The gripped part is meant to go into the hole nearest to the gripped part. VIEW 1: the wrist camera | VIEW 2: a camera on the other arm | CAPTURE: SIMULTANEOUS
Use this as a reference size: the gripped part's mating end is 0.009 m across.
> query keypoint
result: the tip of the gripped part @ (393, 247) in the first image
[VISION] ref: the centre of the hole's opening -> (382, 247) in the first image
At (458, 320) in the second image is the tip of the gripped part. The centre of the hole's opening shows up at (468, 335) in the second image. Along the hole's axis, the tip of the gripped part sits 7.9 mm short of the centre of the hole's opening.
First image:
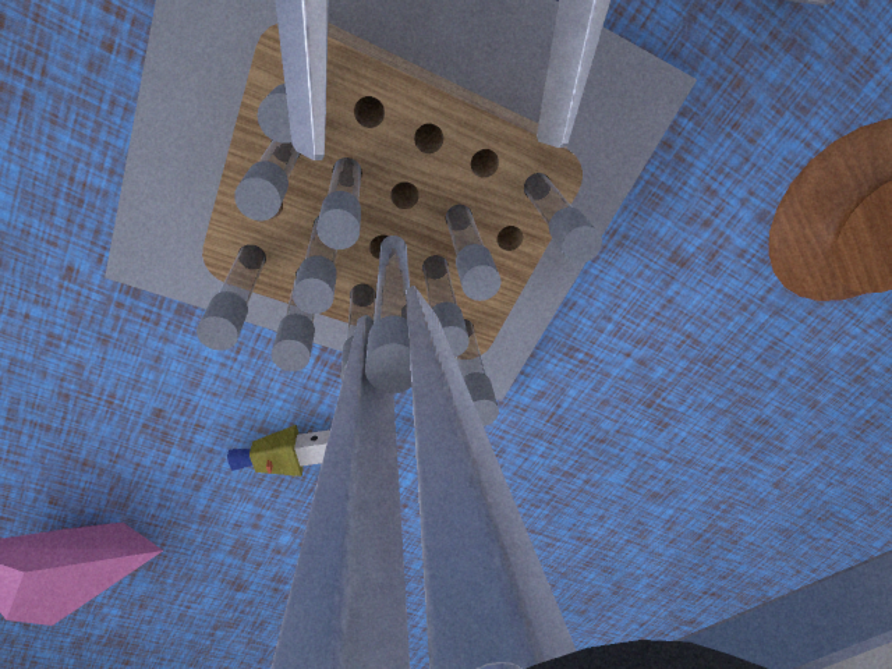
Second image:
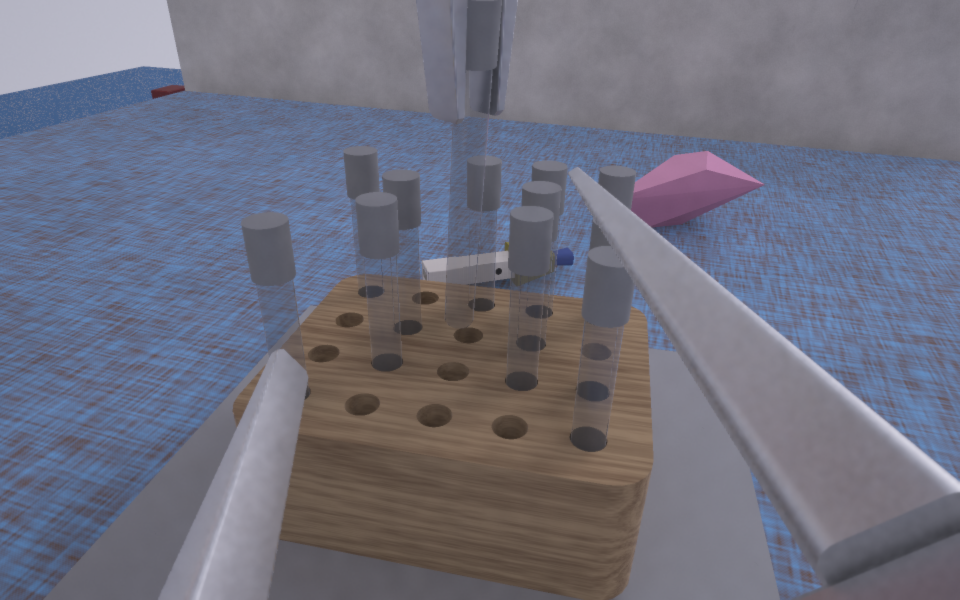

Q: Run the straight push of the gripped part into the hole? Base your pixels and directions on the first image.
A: No. Tilt the gripped part's rear end 8 deg away from the camera, pivoting on its tip. Shift the gripped part 3.7 mm left and 3.1 mm away from the camera. Then slide it straight in.
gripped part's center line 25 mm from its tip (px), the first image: (393, 268)
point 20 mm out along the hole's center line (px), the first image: (383, 271)
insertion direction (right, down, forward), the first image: [-0.10, -0.52, 0.85]
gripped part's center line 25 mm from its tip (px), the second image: (462, 253)
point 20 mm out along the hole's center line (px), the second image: (469, 280)
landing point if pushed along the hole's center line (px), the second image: (458, 341)
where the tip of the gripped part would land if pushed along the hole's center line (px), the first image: (393, 239)
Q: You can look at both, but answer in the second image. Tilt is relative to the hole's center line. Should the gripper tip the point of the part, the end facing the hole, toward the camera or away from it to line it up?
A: Toward the camera
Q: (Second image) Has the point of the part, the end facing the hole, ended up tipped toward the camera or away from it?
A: Away from it
